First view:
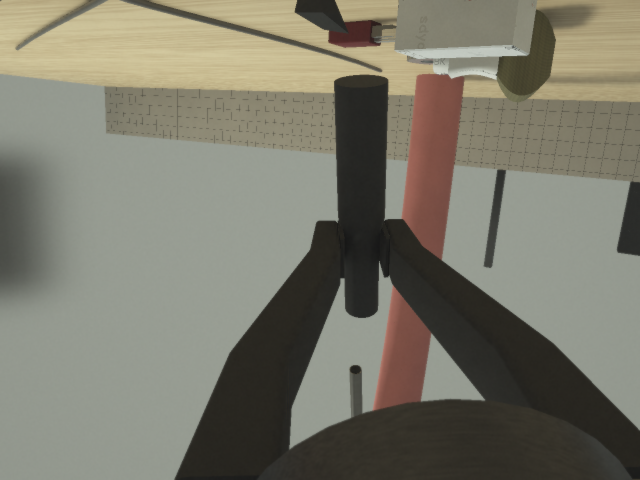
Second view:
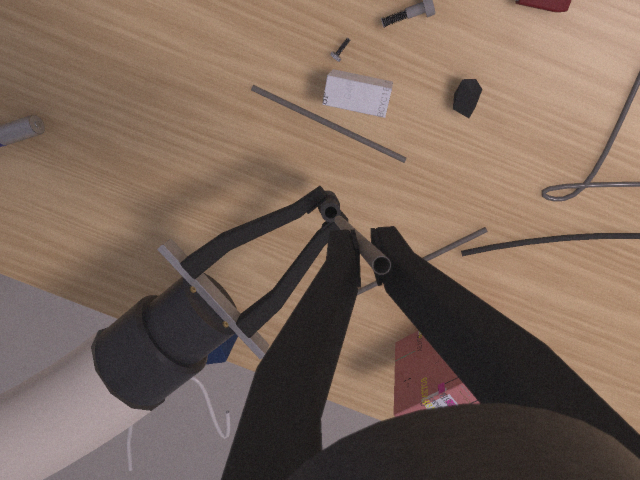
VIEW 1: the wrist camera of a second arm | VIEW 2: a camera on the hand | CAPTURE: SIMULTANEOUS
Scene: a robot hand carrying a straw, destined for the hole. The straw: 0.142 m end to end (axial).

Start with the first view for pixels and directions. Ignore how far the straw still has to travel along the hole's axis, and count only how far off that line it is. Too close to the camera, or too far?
Too far.
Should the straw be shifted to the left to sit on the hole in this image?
No
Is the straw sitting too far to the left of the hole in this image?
Yes
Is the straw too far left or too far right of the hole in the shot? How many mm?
Left, 3 mm
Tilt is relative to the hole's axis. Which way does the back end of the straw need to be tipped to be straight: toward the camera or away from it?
The back end needs to be tipped toward the camera.
